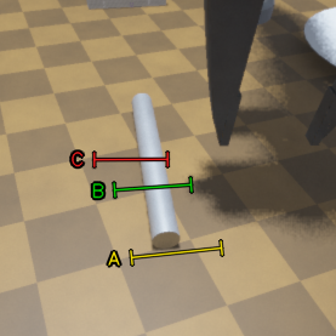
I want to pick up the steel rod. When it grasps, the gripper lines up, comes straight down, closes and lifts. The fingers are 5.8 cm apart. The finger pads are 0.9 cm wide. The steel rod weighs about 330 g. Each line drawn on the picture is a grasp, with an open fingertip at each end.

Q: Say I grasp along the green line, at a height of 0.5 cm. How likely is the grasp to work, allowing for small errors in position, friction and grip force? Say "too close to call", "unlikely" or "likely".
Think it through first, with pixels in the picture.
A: Open fingertips: [114, 190] and [191, 184]
Way in: clear.
The fingers overlap it by 1.3 cm from their tips.
Width at the pads: 1.8 cm
Once gripped, the pads press on it head-on.
Weight: about 330 g
Center of mass: [151, 159], 2.7 cm horizontally from the middle of where it's gripped
The pads can hold that.
Answer: likely
